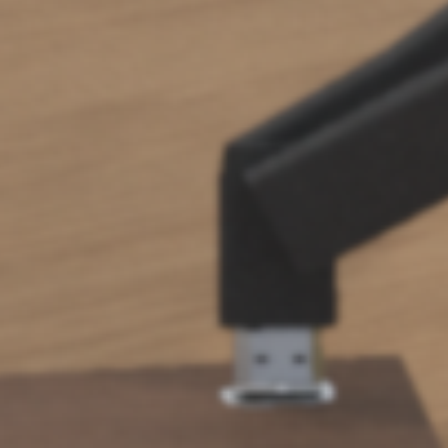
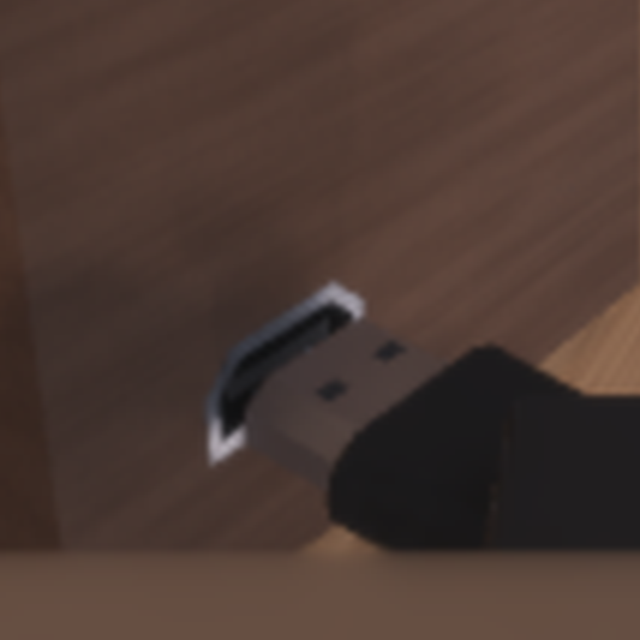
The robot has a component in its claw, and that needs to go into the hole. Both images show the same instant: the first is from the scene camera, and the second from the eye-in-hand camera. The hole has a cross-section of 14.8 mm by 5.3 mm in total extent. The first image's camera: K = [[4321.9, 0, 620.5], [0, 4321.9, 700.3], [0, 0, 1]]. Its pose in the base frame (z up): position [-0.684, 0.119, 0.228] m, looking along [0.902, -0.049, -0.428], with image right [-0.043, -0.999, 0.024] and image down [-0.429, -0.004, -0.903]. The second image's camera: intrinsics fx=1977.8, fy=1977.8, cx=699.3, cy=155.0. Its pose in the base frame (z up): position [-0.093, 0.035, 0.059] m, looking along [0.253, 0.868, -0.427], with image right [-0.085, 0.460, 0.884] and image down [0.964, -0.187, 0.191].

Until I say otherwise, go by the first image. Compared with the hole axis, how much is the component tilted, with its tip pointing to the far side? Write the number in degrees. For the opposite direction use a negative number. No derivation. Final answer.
-13
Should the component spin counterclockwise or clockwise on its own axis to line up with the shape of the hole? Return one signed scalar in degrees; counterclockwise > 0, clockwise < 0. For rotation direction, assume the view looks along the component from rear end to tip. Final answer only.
-1
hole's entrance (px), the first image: [278, 395]
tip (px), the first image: [278, 384]
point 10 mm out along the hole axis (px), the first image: [278, 336]
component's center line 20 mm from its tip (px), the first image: [277, 258]
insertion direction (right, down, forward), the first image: [-0.02, 0.90, 0.43]
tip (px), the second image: [309, 369]
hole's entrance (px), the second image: [287, 361]
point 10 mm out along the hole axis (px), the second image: [404, 396]
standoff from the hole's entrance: 2.0 mm
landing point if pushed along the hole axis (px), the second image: [287, 362]
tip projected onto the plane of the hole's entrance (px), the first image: [279, 395]
